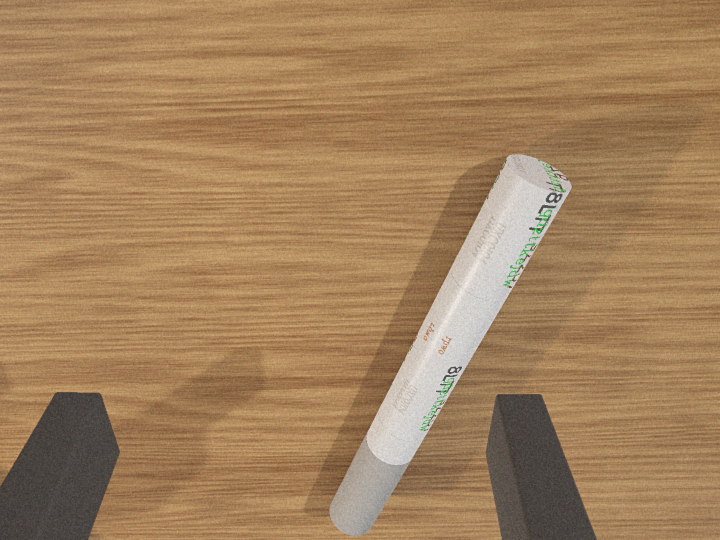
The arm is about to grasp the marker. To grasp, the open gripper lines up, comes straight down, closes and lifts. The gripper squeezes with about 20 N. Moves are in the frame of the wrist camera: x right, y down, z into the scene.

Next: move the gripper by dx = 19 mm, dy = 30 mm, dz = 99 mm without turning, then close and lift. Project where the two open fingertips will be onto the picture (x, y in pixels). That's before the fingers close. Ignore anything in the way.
(282, 444) and (487, 444)

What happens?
It's held firmly, and lifts cleanly.
